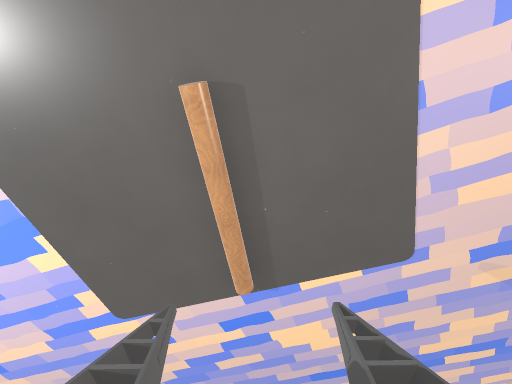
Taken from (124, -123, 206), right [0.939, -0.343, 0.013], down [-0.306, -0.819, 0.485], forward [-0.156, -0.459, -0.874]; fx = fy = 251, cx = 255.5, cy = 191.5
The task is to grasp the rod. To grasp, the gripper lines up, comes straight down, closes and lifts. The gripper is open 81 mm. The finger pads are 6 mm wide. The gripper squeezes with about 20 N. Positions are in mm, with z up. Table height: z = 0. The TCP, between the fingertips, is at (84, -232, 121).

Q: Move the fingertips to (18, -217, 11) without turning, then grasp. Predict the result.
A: A finger hits the rod on the way in.

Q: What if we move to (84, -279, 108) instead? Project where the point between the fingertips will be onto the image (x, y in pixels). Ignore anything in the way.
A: (279, 333)

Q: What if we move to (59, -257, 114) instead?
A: (229, 331)

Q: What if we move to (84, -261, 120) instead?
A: (271, 336)

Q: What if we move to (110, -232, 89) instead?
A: (293, 250)

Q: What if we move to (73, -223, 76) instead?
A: (233, 243)

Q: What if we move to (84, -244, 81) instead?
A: (260, 265)

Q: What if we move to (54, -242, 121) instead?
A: (210, 330)
